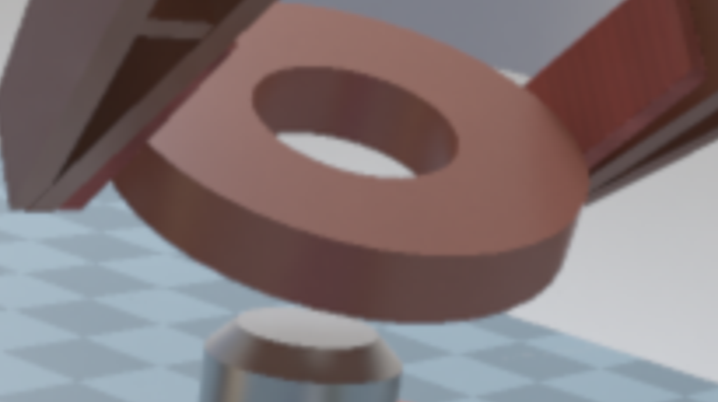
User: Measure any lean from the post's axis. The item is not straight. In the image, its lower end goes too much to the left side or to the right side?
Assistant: left
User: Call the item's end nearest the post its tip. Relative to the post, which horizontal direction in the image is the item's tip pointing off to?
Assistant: Left
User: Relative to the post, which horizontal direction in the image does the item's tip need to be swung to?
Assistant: Right
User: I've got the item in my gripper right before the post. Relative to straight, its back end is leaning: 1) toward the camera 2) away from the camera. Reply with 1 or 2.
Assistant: 1
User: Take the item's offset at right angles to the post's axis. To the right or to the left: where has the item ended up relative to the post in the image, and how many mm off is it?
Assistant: To the right, 0.8 mm
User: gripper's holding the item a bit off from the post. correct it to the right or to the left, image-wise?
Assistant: to the left
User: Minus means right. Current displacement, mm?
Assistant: -0.8 mm
